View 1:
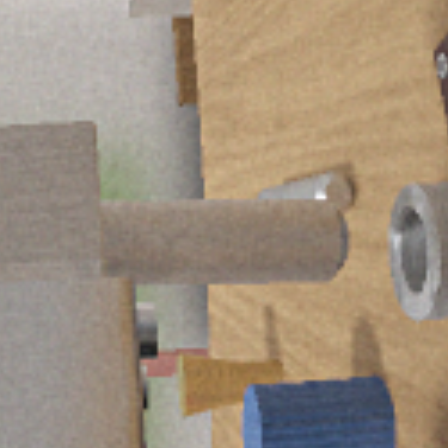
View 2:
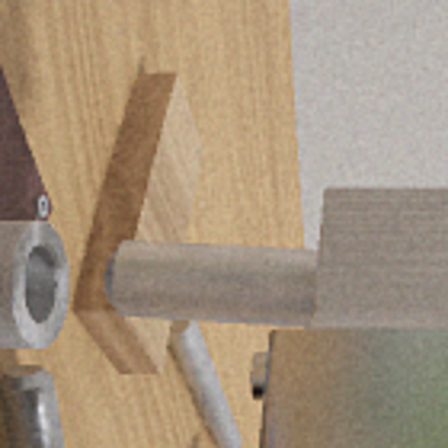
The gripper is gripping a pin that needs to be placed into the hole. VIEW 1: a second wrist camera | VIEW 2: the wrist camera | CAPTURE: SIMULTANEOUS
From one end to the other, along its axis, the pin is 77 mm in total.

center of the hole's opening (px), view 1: (410, 252)
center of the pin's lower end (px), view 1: (339, 240)
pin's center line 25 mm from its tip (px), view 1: (146, 243)
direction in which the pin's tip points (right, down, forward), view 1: [1.00, -0.01, 0.00]
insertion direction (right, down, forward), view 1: [0.99, -0.05, -0.09]
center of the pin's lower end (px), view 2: (111, 277)
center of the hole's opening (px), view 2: (43, 284)
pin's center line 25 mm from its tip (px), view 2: (290, 287)
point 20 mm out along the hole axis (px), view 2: (176, 284)
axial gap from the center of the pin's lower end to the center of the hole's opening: 9.8 mm
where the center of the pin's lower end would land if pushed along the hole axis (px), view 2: (49, 277)
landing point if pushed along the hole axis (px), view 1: (410, 236)
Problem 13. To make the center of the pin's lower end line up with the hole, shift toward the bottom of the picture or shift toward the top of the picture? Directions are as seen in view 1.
down
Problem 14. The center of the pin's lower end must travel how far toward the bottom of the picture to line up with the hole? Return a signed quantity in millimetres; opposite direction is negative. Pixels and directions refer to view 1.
2.0
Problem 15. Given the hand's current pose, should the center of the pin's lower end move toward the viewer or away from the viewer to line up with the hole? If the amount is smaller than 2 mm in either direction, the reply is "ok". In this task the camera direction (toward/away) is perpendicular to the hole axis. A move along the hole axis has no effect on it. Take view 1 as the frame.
ok
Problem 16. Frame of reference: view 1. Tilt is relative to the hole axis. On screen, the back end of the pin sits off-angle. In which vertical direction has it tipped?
Up
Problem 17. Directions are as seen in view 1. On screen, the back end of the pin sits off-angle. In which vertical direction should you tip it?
Down
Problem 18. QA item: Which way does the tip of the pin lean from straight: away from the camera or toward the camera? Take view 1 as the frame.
The tip leans 5° away from the camera.
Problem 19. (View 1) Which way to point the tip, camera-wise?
Toward the camera.
